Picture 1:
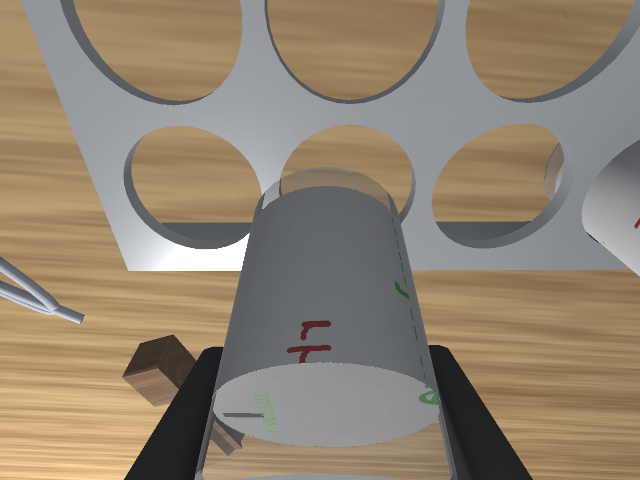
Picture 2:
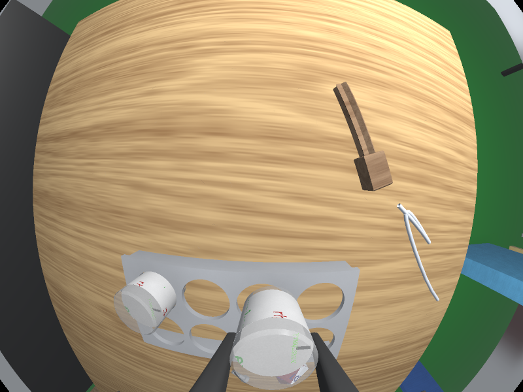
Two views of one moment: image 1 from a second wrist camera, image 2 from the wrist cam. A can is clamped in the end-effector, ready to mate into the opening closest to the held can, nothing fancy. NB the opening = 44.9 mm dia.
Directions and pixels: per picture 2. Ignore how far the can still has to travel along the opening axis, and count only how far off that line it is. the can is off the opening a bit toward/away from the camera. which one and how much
toward, 4 mm
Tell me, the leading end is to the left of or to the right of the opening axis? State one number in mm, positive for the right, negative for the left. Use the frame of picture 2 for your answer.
+7
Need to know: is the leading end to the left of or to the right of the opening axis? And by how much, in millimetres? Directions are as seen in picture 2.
right, 7 mm
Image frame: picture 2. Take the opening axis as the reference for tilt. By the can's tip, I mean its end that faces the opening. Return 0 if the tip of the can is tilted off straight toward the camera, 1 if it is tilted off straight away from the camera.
1
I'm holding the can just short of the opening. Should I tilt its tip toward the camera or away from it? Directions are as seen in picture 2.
Toward the camera.
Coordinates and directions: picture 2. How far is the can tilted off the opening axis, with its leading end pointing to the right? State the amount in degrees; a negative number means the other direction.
-1
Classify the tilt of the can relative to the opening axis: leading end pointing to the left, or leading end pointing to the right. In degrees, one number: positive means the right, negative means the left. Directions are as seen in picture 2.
-1
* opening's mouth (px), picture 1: [347, 193]
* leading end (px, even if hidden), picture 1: [325, 224]
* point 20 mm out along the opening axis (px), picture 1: [351, 225]
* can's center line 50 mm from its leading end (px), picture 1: [325, 387]
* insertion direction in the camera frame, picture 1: [0.00, -0.55, 0.83]
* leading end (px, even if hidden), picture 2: [271, 310]
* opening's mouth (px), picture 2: [262, 305]
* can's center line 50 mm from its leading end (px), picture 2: [273, 345]
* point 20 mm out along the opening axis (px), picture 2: [261, 319]
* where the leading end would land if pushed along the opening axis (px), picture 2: [270, 301]
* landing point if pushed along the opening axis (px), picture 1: [325, 205]
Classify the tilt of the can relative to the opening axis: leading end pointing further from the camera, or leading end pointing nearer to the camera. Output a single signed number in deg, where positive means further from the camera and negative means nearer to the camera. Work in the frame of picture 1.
-11
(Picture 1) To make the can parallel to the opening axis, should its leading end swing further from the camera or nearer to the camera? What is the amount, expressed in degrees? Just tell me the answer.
further, 11°
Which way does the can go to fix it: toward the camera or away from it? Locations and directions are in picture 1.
Toward the camera, 4 mm.
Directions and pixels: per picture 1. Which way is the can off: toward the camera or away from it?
Away from the camera, 4 mm.
